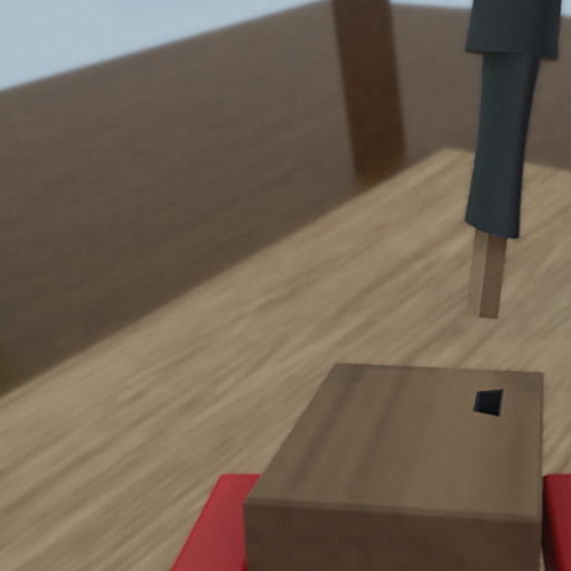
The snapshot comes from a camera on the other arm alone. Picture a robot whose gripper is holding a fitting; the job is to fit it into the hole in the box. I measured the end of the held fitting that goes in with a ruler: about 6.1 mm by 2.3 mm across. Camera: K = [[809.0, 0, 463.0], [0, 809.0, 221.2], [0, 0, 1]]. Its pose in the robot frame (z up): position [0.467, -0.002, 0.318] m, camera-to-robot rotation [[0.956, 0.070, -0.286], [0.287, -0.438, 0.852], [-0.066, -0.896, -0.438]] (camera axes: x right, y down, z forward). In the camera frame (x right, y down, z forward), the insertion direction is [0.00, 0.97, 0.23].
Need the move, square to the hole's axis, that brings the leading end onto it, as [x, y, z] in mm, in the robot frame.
[4.1, -10.5, 2.5]

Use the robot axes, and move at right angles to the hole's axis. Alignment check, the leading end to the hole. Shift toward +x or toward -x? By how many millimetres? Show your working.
Move to the right ≈ 1.0 mm, along [0.96, 0.26, -0.06]
Move away from the viewer ≈ -11.5 mm, along [-0.27, 0.94, -0.22]
x: 1.0 × 0.96 + -11.5 × -0.27 = 4.1 mm
=> 4.1 mm +x

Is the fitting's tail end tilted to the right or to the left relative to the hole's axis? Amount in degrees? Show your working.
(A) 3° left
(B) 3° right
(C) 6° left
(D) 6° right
Leading end at [480, 312]
30 mm back along its center line: [508, 76]
If it were straight, that would be at [482, 74]
The difference has a component of 26.0 px to the right
At about 8.28 px/mm, that's 26.0 / 8.28 = 3.1 mm
Its tail end leans asin(3.1 / 30) = 6° that way, so its leading end points to the left
=> D

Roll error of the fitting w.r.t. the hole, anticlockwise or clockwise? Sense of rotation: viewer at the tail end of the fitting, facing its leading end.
anticlockwise

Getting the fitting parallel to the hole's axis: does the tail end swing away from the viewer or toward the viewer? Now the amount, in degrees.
5° toward

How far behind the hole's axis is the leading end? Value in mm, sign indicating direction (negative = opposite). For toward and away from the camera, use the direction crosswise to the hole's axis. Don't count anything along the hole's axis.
+11.5

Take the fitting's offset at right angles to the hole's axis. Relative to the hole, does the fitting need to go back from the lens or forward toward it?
Forward toward the lens, 11.5 mm.

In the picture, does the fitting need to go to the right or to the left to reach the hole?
It needs to go to the right.

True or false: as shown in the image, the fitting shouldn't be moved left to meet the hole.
True
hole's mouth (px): [488, 401]
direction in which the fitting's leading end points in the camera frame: [-0.11, 0.98, 0.15]
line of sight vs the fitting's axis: 75°
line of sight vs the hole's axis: 64°
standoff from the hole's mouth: 6.7 mm
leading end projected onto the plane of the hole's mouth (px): [480, 362]
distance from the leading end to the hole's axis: 11.6 mm
